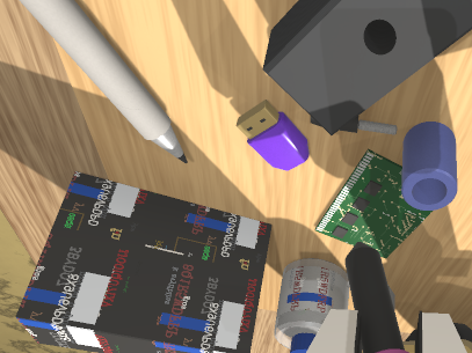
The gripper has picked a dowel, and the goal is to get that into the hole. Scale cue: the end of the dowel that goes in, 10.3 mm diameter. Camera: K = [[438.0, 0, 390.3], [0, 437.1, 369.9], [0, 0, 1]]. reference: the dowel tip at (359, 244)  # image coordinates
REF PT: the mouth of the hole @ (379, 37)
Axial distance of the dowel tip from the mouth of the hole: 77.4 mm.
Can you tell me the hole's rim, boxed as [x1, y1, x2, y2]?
[363, 19, 396, 54]
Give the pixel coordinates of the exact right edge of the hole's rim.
(396, 39)
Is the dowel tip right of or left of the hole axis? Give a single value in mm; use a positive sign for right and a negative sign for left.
-1.9
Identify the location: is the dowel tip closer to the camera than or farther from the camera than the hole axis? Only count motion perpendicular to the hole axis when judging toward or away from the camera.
farther
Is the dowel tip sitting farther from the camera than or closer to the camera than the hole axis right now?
farther
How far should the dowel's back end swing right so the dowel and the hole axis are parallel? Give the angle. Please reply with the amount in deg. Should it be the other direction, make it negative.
-12.8
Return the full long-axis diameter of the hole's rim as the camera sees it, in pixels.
36
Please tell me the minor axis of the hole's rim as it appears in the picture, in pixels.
32
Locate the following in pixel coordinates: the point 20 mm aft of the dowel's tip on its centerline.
(371, 298)
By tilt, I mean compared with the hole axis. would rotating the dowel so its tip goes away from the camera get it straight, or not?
no
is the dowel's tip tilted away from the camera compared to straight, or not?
yes
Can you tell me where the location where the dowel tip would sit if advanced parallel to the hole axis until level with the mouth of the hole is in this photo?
(372, 68)
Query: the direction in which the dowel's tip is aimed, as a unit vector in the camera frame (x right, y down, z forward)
[-0.20, -0.86, 0.46]
